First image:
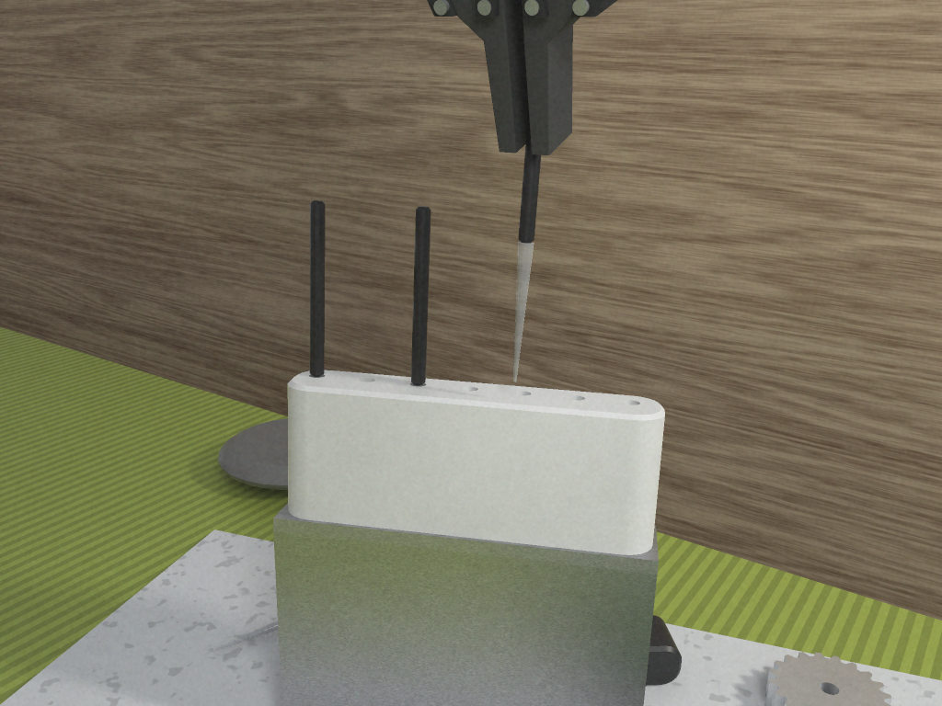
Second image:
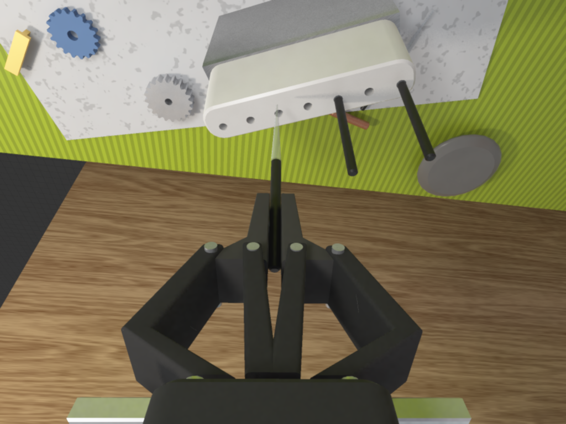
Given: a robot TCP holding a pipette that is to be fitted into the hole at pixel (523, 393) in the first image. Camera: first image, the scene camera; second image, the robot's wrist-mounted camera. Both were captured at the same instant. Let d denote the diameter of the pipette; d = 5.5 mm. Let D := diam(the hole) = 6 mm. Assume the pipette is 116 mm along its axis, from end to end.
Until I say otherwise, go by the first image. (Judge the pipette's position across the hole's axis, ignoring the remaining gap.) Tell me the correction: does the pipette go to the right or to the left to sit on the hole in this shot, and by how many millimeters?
To the right, 3.2 millimeters

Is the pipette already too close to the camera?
Yes

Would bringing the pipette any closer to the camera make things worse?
Yes

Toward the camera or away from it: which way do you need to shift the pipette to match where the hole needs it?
Away
